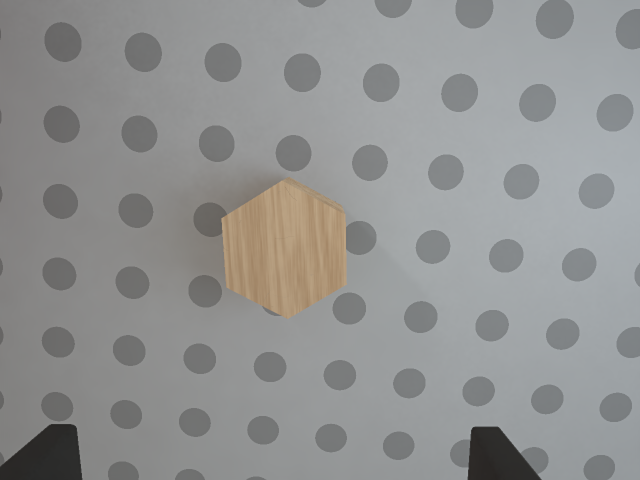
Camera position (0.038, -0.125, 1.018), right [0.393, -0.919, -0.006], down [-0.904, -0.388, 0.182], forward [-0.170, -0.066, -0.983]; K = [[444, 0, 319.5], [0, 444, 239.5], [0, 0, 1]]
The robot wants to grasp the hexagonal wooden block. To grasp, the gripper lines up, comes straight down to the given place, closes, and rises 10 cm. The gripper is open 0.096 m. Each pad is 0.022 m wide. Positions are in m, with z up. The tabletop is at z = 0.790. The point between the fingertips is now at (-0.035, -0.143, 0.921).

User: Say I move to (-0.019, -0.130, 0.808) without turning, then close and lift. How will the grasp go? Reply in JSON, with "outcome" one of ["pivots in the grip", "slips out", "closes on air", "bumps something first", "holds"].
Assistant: {"outcome": "holds"}

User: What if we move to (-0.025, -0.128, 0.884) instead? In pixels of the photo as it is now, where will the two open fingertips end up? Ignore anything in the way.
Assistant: (104, 345) and (402, 347)

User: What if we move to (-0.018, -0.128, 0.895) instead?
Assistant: (94, 338) and (420, 340)

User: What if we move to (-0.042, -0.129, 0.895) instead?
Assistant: (73, 407) and (388, 408)

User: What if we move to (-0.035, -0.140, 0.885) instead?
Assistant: (130, 386) and (423, 387)

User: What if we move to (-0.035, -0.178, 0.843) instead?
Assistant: (256, 369) and (483, 370)

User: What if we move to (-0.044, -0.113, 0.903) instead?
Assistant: (2, 408) and (337, 410)
